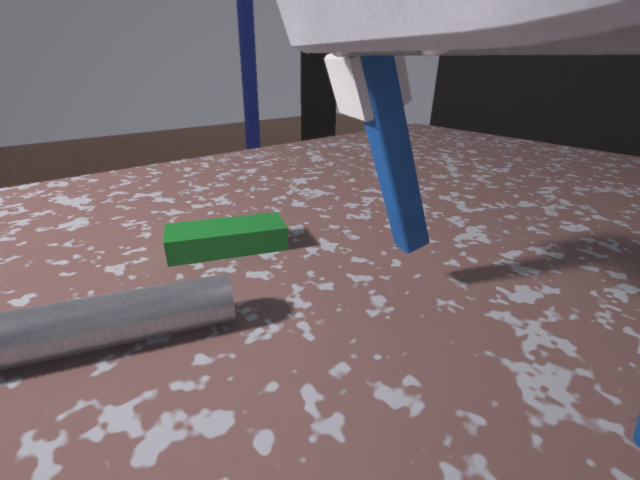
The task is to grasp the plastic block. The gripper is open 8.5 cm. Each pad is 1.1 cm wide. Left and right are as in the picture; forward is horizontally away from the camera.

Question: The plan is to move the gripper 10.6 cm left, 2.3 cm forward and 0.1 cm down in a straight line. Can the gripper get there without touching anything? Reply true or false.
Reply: true
